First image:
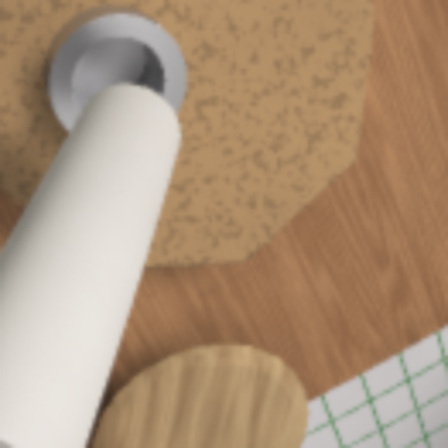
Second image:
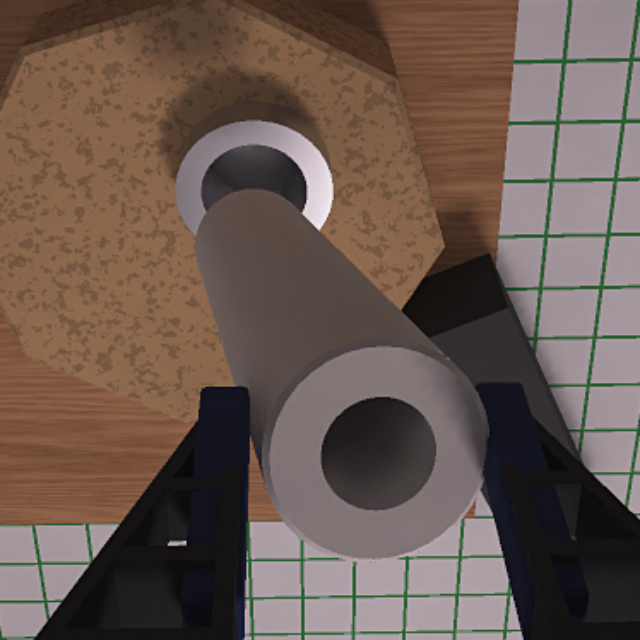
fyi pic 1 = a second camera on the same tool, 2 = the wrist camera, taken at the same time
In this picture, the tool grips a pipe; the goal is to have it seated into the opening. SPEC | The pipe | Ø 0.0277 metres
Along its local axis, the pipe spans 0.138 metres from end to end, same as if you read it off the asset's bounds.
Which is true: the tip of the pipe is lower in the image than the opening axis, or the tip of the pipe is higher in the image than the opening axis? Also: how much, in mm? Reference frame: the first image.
Lower, 2.5 mm
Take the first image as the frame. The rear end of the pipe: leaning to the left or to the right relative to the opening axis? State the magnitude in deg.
Left, 21 degrees
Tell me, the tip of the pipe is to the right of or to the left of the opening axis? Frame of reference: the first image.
Left
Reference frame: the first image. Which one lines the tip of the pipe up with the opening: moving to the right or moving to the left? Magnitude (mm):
Right, 4.8 mm
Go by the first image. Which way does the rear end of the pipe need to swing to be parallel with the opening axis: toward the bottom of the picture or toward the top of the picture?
Up
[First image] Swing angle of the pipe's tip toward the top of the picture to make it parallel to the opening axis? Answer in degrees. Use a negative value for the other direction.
-4
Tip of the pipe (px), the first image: (129, 133)
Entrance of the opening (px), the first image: (119, 82)
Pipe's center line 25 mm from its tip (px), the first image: (112, 171)
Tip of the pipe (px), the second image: (252, 245)
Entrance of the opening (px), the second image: (254, 192)
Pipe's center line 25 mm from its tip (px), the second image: (265, 266)
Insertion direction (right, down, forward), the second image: [0.00, -0.46, 0.89]
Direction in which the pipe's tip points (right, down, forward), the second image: [-0.13, -0.12, 0.98]
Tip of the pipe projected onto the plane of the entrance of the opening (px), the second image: (255, 174)
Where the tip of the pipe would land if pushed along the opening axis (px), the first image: (102, 90)
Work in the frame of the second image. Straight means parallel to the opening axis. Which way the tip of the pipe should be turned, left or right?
It should be turned to the right.
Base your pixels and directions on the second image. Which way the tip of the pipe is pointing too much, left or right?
It points too much to the left.
